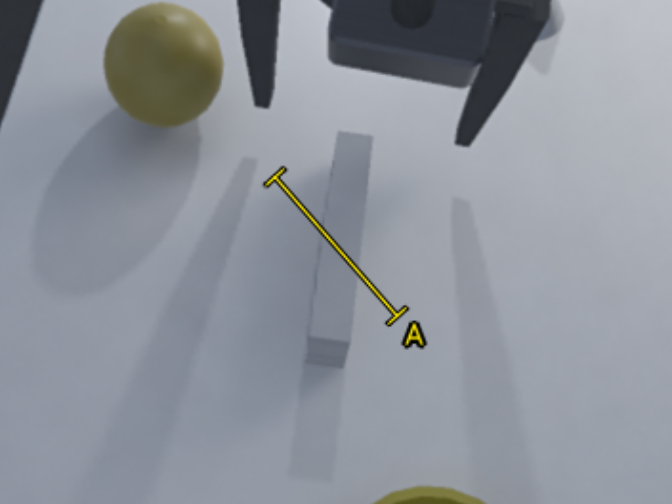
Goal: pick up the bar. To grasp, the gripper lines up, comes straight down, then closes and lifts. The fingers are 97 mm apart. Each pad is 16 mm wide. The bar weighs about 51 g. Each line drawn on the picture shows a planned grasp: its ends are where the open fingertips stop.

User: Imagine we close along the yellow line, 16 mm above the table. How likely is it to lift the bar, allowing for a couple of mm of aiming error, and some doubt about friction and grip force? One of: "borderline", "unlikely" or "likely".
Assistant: likely
